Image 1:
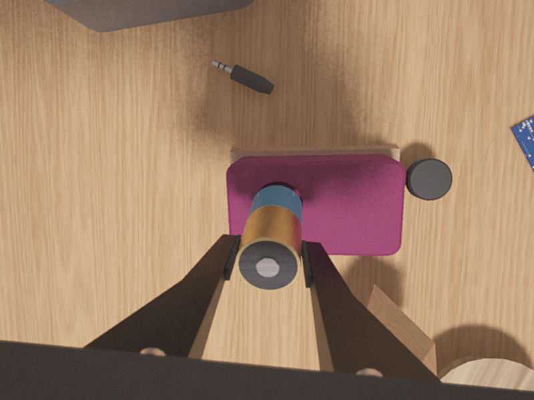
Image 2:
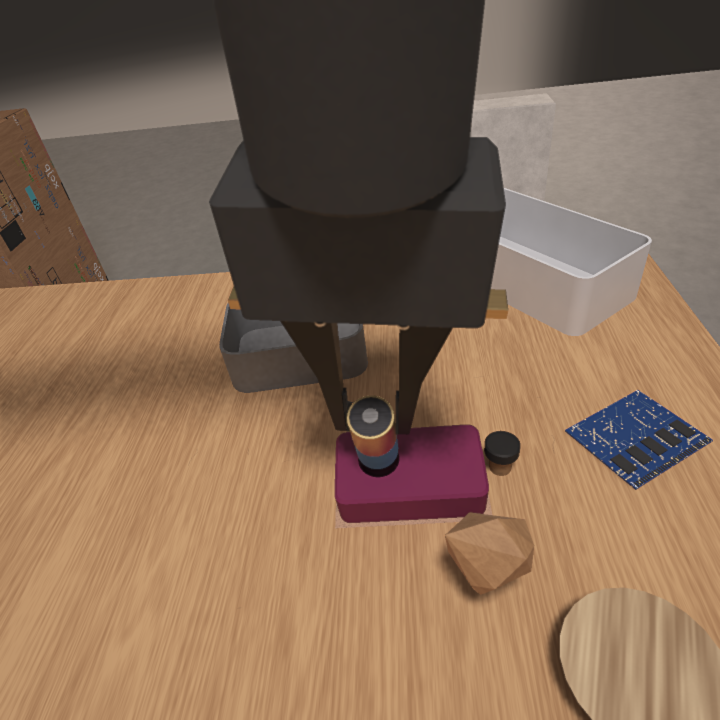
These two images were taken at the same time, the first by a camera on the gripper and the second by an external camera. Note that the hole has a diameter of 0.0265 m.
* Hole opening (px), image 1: [278, 205]
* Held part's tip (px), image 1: [277, 208]
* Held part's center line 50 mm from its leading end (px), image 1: [267, 266]
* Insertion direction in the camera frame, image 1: [0.10, -0.24, 0.97]
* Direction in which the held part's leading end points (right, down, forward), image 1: [0.10, -0.43, 0.90]
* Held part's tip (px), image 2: [377, 449]
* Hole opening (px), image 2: [378, 458]
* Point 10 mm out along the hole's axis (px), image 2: [377, 450]
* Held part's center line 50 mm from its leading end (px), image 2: [370, 416]
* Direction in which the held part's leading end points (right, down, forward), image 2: [0.11, 0.50, 0.86]
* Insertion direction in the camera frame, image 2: [0.11, 0.67, 0.74]
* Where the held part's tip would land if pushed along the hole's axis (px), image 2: [378, 457]
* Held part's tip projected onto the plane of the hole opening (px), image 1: [278, 203]
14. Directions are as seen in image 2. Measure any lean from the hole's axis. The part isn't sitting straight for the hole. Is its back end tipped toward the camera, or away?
Toward
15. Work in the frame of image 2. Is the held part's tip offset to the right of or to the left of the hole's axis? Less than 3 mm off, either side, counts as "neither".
neither
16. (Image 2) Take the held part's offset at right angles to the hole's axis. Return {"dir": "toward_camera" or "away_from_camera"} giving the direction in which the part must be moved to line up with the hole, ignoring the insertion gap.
{"dir": "toward_camera"}
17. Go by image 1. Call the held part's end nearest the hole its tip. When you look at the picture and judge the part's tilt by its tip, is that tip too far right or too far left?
The tip is too far left.
